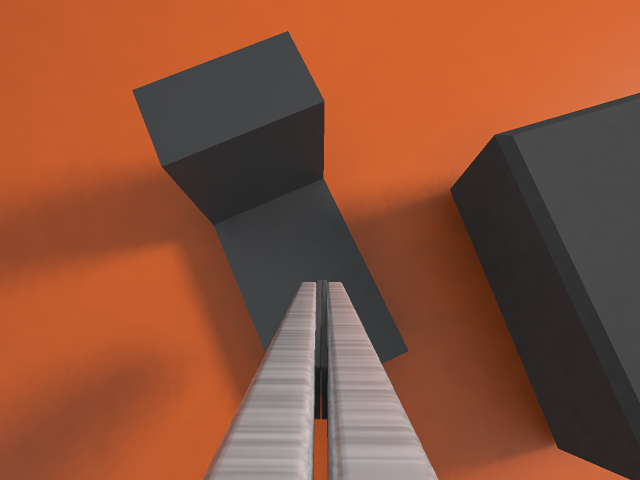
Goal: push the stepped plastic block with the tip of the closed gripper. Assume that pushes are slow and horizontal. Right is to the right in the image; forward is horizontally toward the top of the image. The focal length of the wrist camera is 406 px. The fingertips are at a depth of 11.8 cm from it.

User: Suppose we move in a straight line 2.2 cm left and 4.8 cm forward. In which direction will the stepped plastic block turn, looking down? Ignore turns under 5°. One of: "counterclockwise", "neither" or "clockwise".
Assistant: neither

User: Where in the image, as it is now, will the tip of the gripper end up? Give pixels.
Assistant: (251, 152)

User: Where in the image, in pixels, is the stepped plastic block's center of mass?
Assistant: (269, 199)

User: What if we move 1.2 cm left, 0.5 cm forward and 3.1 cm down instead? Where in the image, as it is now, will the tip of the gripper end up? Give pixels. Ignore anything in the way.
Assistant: (287, 297)

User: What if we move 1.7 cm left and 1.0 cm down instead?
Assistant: (266, 306)
